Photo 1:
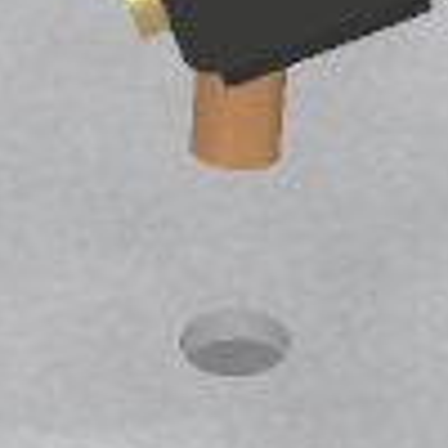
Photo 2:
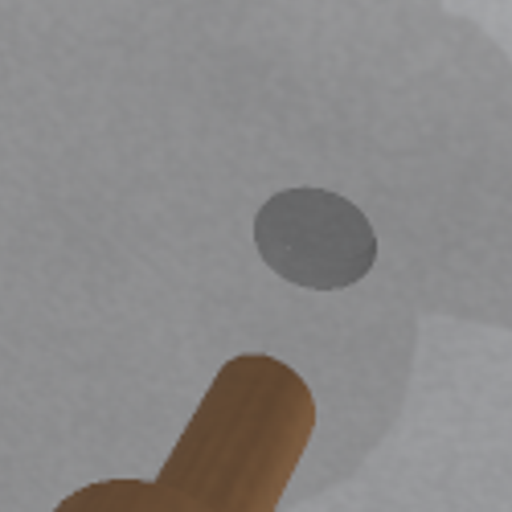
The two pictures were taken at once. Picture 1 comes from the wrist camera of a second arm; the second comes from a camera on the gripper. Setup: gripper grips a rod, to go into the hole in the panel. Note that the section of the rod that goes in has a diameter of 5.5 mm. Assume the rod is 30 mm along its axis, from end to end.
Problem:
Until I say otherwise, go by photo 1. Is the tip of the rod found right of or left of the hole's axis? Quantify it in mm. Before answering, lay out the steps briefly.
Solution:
Tip at [234, 151], hole at [235, 341]
Gap along the axis ≈ 14.2 mm
Pushed straight in, it lands at [242, 332]
Its miss has a component of 7.8 px right
Scale that way ≈ 15.45 px/mm
Offset = 7.8 / 15.45 = 0.5 mm
Final answer: Right, 0.5 mm
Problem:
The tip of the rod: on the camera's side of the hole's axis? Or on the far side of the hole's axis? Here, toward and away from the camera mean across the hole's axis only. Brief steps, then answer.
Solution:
Photo 1: tip at [234, 151], hole at [235, 341]
Photo 2: tip at [263, 404], hole at [314, 239]
Let g be the gap along the axis, d the offset away from photo 1's camera, and s the offset to the right in photo 1
s ≈ 0.5 mm
In photo 1 it looks 11.6 mm out along the axis: 0.78 g + 0.63 d = 11.6
In photo 2 it looks -0.8 mm across the axis (right is positive): -0.98 d + 0.17 s = -0.8
Solving: g = 14.1 mm, d = 0.9 mm
Final answer: Far side
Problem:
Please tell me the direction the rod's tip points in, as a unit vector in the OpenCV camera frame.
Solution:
[-0.15, 0.79, 0.59]
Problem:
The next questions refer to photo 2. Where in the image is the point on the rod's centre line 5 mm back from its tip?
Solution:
[234, 459]
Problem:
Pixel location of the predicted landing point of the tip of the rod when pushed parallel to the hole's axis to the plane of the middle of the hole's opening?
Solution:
[302, 226]
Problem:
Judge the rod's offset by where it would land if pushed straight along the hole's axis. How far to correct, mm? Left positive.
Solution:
-0.8 mm
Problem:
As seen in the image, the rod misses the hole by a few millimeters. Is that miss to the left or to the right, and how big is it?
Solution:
To the left, 0.8 mm
